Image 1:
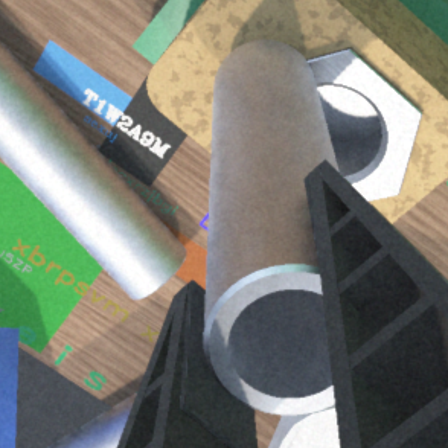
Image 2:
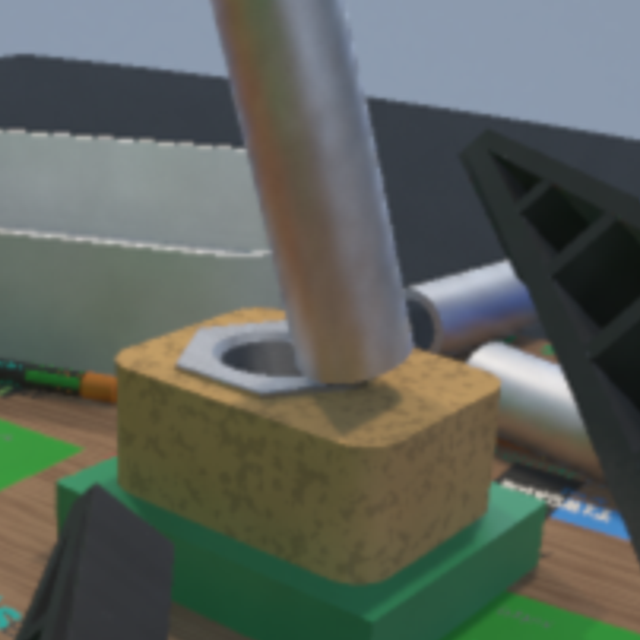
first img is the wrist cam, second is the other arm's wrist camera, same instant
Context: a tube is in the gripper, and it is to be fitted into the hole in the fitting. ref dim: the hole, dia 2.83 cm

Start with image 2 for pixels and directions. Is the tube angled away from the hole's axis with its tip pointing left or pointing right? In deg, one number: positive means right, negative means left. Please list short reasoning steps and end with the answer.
Tip at (354, 353)
50 mm back along its center line: (311, 153)
If it were straight, that would be at (366, 140)
The difference has a component of 54.2 px left
At about 4.59 px/mm, that's 54.2 / 4.59 = 11.8 mm
Its back end leans asin(11.8 / 50) = 14° that way, so its tip points right
Answer: 14
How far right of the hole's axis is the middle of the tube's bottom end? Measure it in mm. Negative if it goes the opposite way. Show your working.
Tip at (354, 353), hole at (278, 352)
Gap along the axis ≈ 6.1 mm
Pushed straight in, it lands at (353, 377)
Its miss has a component of 76.2 px right
Scale that way ≈ 4.2 px/mm
Offset = 76.2 / 4.2 = 18.1 mm
Answer: 18.1
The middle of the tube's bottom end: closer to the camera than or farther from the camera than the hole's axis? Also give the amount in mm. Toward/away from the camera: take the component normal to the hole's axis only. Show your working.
Image 2: tip at (354, 353), hole at (278, 352)
Image 1: tip at (264, 90), hole at (330, 136)
Let g be the gap along the axis, d the offset away from image 2's camera, and s the offset to the right in image 2
s ≈ 18.1 mm
In image 2 it looks 0.5 mm out along the axis: 0.94 g + 0.35 d - 0.01 s = 0.5
In image 1 it looks -5.9 mm out along the axis: 0.48 g + 0.86 d + 0.19 s = -5.9
Solving: g = 6.0 mm, d = -14.2 mm
Answer: 14.2 mm closer
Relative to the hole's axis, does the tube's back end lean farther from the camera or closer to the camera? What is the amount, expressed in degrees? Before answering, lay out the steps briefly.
If it were straight, the tube would be seen about 70° from end-on
It's seen about 62° from end-on
Its back end leans 70 - 62 = 8° closer to the camera, so its tip points farther from the camera
Answer: 8° closer
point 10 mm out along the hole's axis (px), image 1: (324, 153)
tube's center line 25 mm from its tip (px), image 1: (267, 121)
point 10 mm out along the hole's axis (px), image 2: (279, 313)
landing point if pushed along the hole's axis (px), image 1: (269, 80)
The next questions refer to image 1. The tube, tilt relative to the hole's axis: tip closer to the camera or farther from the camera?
farther
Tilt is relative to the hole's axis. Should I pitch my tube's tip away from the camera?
No.
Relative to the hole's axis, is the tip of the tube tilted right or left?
left
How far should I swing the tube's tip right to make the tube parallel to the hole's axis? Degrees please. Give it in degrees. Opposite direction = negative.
11
